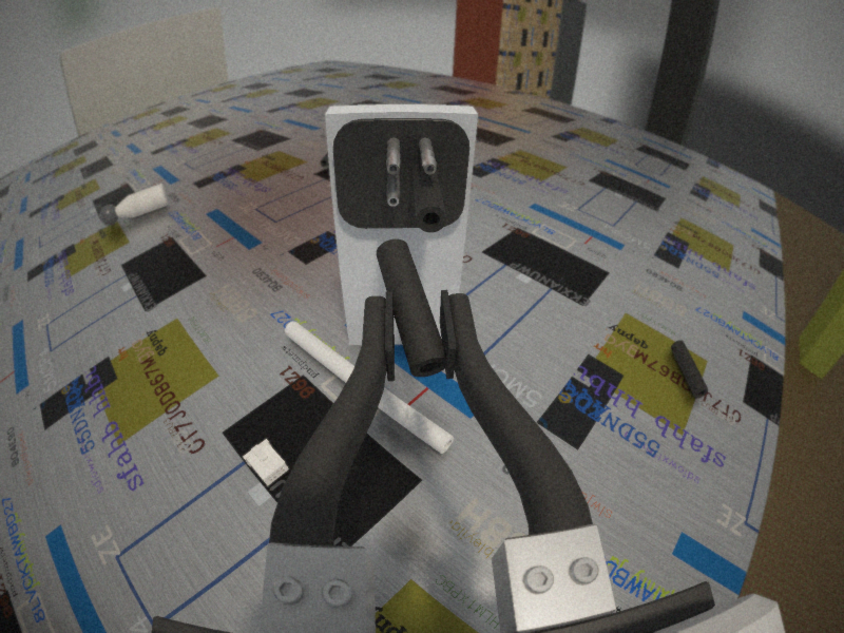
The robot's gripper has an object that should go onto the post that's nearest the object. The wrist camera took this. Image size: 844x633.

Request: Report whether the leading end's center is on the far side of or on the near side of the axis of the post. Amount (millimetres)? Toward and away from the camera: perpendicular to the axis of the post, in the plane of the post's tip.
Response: 2.1 mm to the far side
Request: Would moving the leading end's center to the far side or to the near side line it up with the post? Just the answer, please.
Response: Near side
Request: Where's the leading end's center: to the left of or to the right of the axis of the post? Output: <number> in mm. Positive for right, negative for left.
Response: -0.4
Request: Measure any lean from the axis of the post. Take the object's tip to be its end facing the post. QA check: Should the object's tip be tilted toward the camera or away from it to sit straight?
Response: The tip should be tilted 14° away from the camera.
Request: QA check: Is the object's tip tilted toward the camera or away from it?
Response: The tip is tilted 14° toward the camera.
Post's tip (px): (393, 201)
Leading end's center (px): (391, 250)
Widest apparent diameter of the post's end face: 11 px
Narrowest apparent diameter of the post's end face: 10 px
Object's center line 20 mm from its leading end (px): (409, 302)
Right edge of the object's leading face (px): (408, 247)
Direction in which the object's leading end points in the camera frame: [-0.28, -0.81, 0.51]
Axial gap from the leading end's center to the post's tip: 28.1 mm
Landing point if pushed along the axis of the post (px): (392, 206)
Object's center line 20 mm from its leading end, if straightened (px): (391, 292)
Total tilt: 19 degrees
